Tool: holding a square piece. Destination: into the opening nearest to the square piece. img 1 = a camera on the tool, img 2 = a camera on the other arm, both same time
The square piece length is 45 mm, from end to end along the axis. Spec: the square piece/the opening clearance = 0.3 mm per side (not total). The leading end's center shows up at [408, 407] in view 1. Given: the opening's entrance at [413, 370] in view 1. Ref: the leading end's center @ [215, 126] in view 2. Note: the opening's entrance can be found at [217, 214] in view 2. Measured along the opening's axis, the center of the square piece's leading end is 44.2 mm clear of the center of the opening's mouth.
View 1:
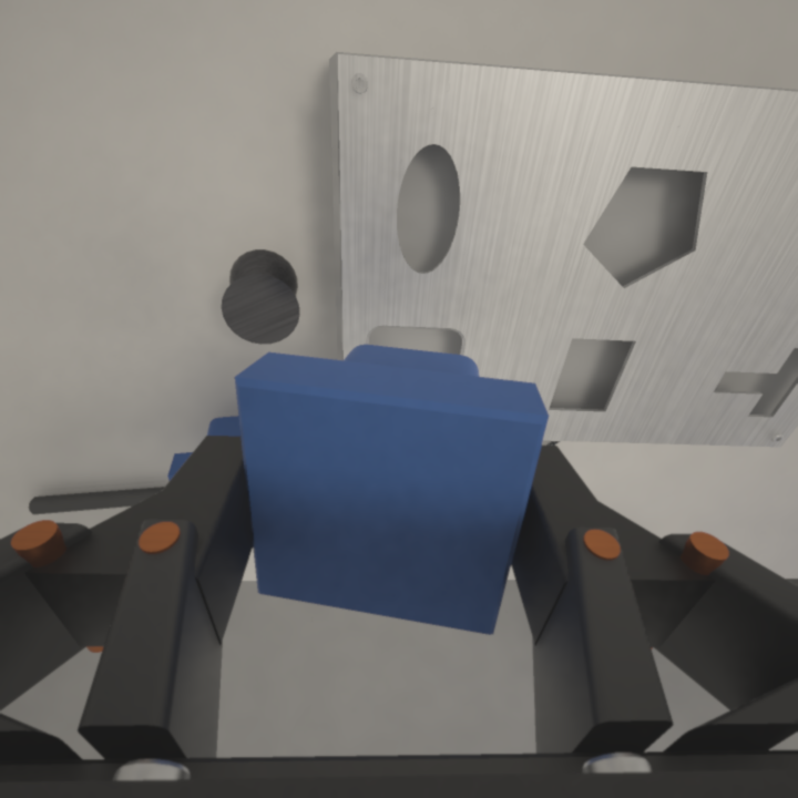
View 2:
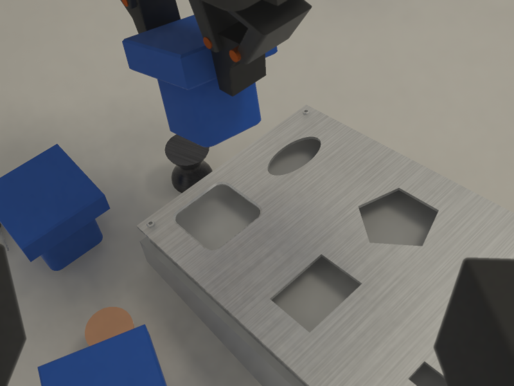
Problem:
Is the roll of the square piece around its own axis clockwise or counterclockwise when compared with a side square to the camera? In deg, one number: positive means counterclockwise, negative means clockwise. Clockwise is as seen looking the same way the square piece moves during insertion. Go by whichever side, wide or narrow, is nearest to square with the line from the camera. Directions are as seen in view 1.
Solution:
9
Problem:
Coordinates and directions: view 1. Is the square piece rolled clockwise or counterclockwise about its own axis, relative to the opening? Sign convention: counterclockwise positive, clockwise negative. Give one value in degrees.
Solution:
0
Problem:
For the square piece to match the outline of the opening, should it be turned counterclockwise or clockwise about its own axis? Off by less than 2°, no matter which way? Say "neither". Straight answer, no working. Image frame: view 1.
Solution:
neither
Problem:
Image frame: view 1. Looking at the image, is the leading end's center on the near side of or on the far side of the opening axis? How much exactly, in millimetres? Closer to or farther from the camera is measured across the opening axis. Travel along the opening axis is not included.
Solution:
Near side, 15.4 mm
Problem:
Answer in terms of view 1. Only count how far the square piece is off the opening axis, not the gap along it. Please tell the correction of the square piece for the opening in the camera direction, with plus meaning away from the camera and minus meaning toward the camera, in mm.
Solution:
+15.4 mm
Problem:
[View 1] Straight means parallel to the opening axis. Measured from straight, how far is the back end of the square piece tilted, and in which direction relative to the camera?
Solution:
11°, toward the camera
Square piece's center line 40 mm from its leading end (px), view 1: [381, 505]
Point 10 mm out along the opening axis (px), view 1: [415, 385]
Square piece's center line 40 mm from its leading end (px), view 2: [198, 40]
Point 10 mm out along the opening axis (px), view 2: [212, 200]
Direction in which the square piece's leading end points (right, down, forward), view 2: [0.15, 0.84, 0.52]
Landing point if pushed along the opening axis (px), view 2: [233, 192]
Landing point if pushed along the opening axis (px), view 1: [402, 334]
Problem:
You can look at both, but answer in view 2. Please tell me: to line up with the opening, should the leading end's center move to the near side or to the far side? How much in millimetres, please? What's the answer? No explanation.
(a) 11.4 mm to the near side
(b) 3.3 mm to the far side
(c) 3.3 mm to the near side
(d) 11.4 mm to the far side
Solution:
a
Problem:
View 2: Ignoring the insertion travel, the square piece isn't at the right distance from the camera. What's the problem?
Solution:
It's too far from the camera.
